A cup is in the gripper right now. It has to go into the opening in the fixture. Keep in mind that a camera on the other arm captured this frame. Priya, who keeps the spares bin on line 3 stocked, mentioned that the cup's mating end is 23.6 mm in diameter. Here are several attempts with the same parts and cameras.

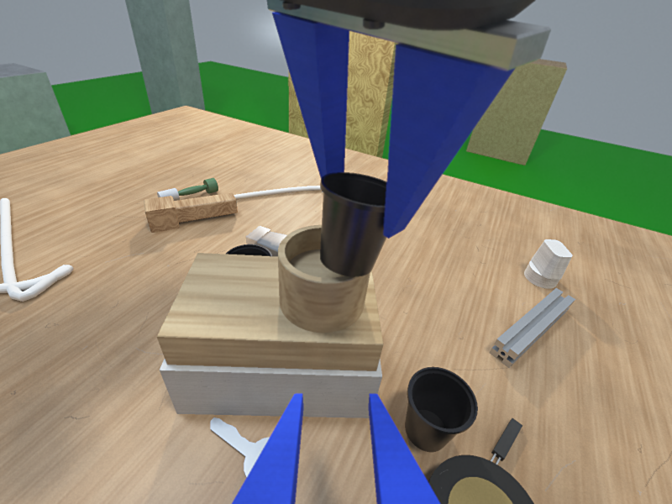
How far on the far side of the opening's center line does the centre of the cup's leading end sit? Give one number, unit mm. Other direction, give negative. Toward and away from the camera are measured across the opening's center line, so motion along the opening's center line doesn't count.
-8.5
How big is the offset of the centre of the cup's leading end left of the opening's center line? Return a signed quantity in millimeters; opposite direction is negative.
-9.7
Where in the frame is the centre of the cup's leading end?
[346, 260]
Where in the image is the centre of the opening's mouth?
[325, 250]
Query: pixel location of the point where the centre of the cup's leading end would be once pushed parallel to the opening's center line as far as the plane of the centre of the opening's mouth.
[346, 264]
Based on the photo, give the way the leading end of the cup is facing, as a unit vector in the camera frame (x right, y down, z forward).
[-0.19, 0.84, 0.50]

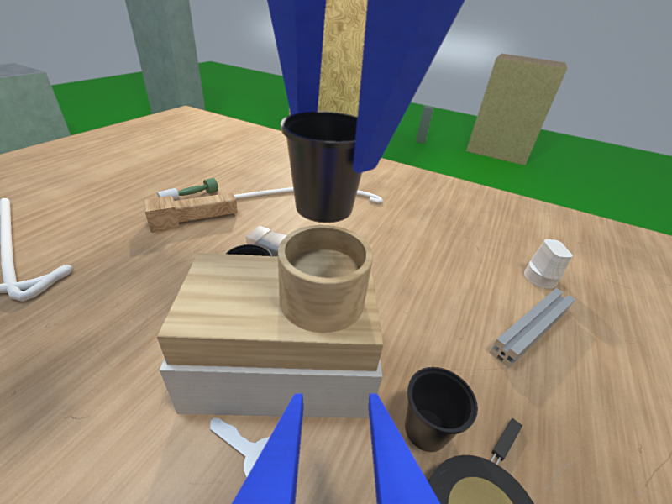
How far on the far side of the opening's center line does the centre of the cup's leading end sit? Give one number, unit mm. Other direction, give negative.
-0.4
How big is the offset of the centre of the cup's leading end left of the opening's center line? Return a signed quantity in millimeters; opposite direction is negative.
2.1
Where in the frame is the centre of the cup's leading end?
[324, 207]
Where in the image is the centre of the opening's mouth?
[325, 250]
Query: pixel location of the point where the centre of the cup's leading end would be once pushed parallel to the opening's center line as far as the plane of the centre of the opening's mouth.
[321, 250]
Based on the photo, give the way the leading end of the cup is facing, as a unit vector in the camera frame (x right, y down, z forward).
[-0.07, 0.79, 0.61]

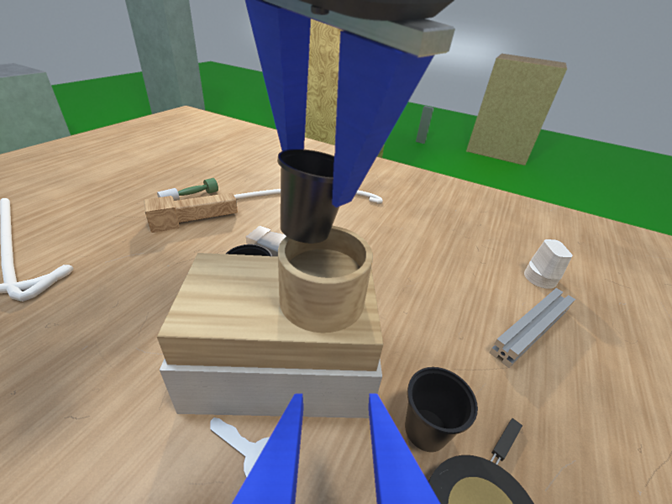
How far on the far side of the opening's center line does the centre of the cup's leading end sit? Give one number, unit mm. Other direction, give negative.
12.5
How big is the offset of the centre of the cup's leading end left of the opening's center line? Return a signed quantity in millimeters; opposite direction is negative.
10.5
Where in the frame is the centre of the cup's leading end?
[304, 230]
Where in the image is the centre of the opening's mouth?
[325, 250]
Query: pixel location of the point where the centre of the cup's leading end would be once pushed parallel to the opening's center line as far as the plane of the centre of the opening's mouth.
[304, 233]
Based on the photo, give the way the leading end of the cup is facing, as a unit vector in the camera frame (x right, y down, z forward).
[-0.21, 0.83, 0.52]

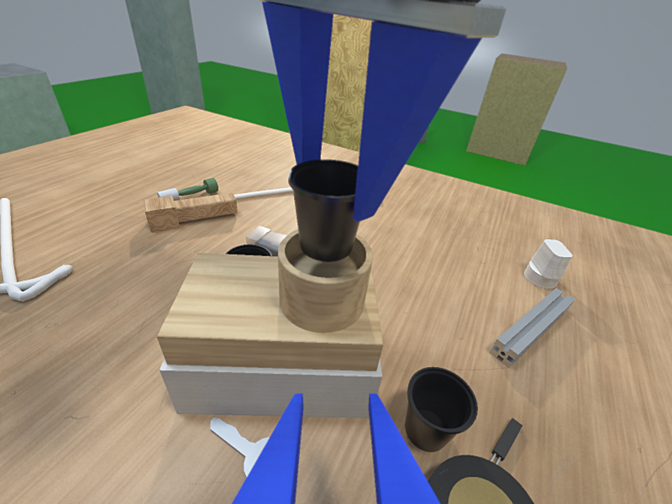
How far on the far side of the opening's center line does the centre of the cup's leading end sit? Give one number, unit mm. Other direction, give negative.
0.0
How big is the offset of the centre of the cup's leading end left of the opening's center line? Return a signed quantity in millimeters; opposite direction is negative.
0.0
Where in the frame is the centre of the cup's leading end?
[326, 245]
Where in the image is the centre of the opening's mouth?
[325, 250]
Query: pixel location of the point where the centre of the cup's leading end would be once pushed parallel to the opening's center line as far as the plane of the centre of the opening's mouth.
[325, 250]
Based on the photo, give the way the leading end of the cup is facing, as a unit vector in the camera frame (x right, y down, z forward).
[-0.08, 0.79, 0.61]

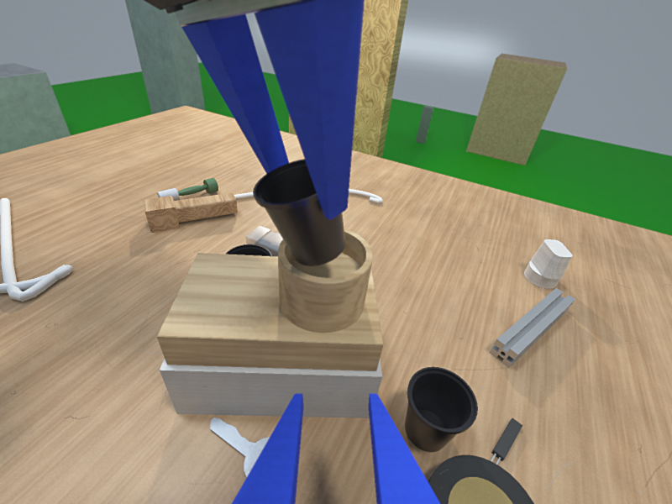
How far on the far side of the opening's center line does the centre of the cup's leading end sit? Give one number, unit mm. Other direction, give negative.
-5.2
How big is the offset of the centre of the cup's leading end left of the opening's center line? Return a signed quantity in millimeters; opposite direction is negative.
3.1
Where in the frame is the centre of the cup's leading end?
[319, 247]
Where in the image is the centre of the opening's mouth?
[325, 250]
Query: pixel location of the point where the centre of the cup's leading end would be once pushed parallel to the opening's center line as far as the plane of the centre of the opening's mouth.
[318, 257]
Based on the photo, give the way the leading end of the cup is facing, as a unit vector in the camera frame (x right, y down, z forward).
[0.22, 0.75, 0.62]

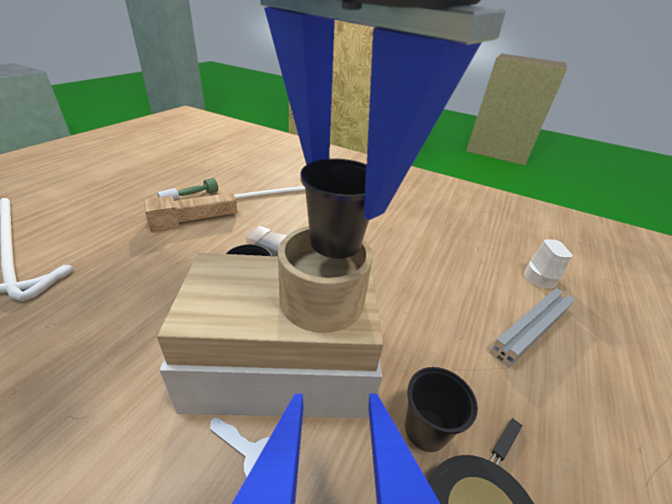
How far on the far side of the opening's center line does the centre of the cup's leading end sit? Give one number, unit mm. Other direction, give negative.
3.9
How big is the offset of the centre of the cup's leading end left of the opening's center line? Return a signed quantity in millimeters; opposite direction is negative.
-4.2
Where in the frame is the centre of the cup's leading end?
[335, 242]
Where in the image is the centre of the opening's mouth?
[325, 250]
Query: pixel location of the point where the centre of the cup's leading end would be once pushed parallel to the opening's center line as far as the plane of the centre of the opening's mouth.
[335, 246]
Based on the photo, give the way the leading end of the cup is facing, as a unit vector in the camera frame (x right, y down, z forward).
[-0.08, 0.79, 0.61]

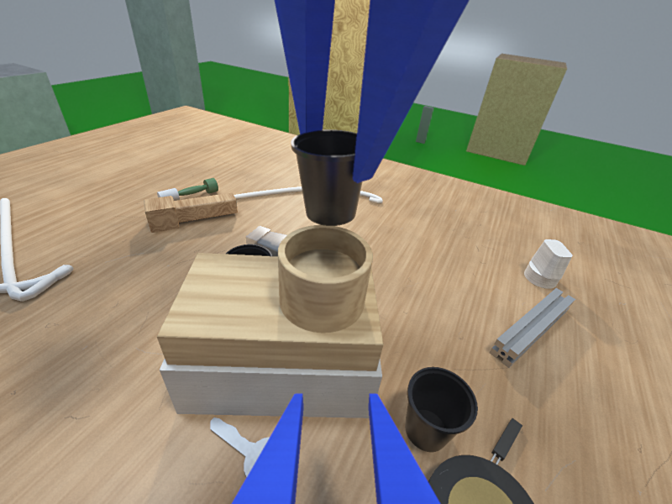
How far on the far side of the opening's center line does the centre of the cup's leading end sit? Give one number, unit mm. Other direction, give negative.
15.3
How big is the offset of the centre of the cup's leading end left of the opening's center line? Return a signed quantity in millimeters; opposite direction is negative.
-1.0
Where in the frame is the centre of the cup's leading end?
[330, 213]
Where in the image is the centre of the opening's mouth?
[325, 250]
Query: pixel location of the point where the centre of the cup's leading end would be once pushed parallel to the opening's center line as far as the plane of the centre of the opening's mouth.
[329, 231]
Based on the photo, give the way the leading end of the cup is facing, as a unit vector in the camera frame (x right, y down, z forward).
[-0.02, 0.81, 0.59]

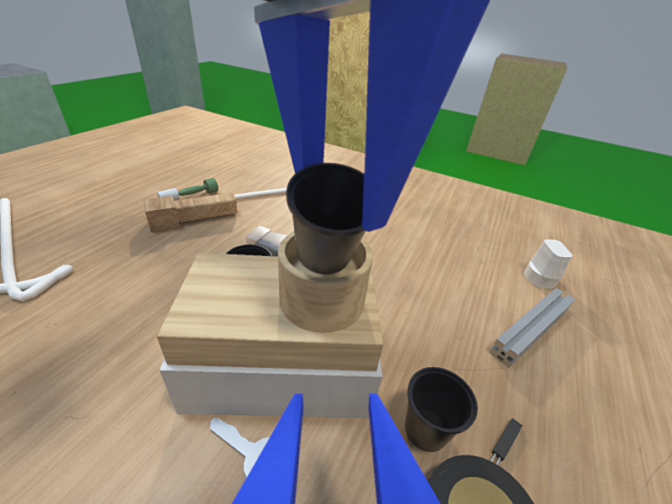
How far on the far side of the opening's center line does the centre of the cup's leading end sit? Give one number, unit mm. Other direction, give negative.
-8.3
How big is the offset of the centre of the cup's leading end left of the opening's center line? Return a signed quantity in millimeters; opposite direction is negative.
0.8
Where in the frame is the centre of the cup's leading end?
[324, 251]
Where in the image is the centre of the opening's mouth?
[325, 250]
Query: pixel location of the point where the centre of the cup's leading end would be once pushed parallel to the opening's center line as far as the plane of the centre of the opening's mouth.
[323, 261]
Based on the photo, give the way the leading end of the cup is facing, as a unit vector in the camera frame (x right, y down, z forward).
[-0.14, 0.59, 0.80]
